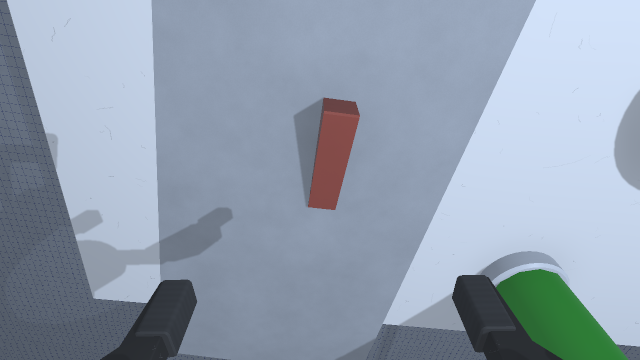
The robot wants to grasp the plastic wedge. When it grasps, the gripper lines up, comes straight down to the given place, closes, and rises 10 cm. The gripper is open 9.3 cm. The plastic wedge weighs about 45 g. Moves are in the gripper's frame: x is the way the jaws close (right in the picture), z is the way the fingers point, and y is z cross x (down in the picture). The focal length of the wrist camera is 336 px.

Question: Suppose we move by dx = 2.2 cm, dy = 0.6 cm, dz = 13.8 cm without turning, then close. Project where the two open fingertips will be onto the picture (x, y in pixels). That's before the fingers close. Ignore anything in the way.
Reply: (287, 145) and (416, 143)

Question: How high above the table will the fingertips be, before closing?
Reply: 4.3 cm

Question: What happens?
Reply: The fingers miss it, and close on air.

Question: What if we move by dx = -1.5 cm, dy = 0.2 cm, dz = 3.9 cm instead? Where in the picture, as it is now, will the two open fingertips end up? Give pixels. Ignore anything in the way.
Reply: (190, 228) and (391, 225)

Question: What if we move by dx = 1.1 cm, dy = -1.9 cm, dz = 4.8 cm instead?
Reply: (245, 178) and (449, 175)
